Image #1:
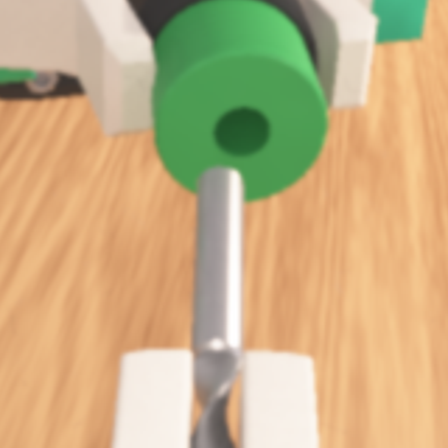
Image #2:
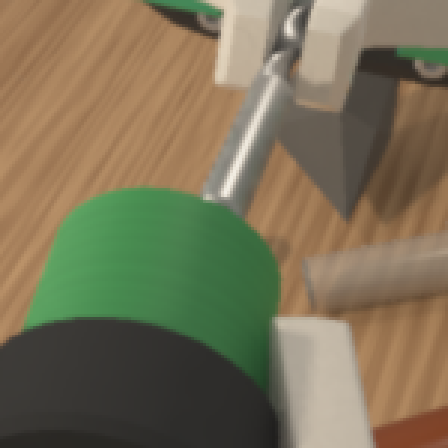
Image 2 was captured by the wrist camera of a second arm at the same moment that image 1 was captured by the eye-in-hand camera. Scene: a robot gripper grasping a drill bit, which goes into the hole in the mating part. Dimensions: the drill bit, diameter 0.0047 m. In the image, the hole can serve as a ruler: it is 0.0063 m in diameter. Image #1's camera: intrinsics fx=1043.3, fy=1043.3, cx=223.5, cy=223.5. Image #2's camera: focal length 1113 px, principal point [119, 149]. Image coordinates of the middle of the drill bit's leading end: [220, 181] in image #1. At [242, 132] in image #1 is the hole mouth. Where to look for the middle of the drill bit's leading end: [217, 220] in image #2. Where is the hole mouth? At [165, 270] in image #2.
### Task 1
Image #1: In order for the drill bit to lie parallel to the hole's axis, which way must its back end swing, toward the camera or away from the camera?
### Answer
toward

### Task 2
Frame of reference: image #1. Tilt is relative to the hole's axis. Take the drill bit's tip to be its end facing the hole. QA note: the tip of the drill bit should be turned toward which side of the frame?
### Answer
Left

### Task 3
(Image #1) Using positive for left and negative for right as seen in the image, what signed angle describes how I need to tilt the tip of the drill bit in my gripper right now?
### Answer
8°

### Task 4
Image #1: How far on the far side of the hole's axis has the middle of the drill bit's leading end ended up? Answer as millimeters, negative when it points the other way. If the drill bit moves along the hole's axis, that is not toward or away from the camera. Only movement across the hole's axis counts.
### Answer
0
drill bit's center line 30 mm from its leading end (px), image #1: [215, 416]
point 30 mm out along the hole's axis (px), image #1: [282, 305]
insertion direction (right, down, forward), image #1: [-0.10, -0.57, 0.81]
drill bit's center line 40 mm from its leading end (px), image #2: [298, 29]
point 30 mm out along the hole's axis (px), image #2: [218, 62]
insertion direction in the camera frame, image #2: [-0.21, 0.64, -0.74]
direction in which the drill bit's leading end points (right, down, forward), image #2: [-0.31, 0.51, -0.80]
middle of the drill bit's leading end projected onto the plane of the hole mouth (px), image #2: [202, 286]
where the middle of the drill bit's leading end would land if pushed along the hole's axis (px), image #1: [212, 142]

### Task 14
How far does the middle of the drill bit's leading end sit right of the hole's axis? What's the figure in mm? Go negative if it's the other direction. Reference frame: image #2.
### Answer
3

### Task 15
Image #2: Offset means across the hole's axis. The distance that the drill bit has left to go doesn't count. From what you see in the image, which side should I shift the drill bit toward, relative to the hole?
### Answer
The left
